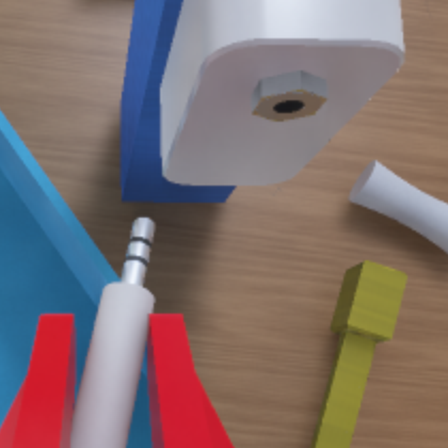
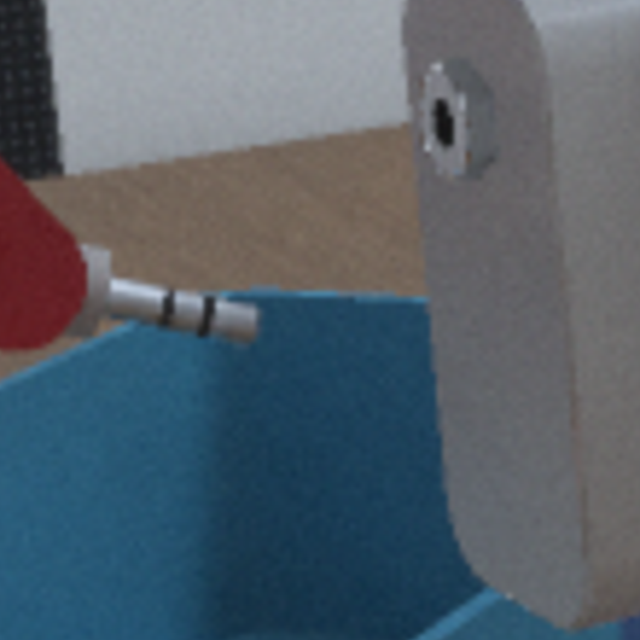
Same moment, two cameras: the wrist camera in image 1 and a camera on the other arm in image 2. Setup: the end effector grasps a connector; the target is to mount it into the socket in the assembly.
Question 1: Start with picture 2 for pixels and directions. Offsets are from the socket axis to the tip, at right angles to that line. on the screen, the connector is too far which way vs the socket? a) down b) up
a
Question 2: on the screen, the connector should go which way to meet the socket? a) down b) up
b
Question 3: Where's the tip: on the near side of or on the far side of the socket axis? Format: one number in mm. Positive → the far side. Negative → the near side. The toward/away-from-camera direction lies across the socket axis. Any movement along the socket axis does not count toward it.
21.8
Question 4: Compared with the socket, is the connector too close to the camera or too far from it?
Too far
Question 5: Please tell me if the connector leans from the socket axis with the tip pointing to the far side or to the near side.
Near side
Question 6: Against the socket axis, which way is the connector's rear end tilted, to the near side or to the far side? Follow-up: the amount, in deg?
Far side, 9°
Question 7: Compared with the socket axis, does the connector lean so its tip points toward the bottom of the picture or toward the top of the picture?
Down
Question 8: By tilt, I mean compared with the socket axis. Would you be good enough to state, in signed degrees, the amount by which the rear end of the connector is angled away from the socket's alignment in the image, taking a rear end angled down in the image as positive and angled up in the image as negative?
-22°
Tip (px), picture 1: (144, 221)
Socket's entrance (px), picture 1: (288, 106)
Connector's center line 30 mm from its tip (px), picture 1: (106, 395)
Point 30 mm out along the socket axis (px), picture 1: (300, 325)
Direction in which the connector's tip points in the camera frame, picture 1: [0.20, -0.85, 0.49]
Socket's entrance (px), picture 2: (443, 122)
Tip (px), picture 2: (256, 327)
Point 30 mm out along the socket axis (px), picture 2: (100, 185)
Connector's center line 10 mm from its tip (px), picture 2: (144, 304)
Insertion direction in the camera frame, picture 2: [0.91, -0.13, 0.38]
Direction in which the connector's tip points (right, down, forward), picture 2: [0.96, 0.22, 0.18]
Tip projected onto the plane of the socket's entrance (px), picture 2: (374, 303)
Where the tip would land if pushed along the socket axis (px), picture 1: (143, 154)
